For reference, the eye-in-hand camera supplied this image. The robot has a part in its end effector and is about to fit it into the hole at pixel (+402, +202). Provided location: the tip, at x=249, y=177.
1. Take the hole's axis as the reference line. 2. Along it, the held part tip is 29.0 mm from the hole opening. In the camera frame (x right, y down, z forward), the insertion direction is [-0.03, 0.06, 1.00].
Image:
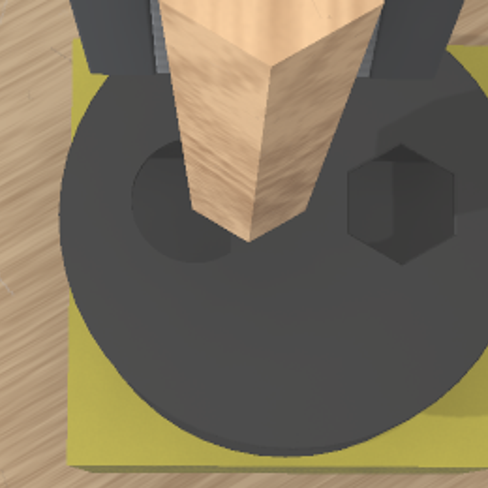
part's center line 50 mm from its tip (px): x=255, y=108
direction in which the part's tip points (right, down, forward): [-0.03, -0.03, 1.00]
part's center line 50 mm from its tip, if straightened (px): x=255, y=81
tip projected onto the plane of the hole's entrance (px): x=246, y=215
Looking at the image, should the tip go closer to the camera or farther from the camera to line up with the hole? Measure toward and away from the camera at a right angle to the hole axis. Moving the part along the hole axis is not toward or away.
farther
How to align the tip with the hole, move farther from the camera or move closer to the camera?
farther
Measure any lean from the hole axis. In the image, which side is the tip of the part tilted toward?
Left
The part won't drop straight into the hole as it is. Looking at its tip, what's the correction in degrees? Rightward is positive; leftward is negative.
+2°
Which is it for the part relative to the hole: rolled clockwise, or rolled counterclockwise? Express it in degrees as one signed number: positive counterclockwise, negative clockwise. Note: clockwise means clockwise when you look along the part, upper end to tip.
0
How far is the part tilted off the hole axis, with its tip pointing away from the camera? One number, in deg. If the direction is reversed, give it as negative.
5
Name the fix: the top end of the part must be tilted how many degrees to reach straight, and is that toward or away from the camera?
5 degrees away from the camera
